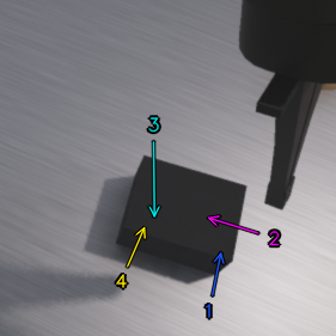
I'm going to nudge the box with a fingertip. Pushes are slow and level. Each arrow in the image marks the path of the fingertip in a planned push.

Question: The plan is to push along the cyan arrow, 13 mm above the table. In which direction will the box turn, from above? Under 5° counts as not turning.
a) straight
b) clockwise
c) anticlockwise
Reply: c

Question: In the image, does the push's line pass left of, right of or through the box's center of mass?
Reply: Left of it

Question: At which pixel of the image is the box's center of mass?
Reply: (179, 215)

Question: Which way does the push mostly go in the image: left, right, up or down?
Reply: down

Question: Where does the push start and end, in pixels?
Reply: From (153, 141) to (154, 216)
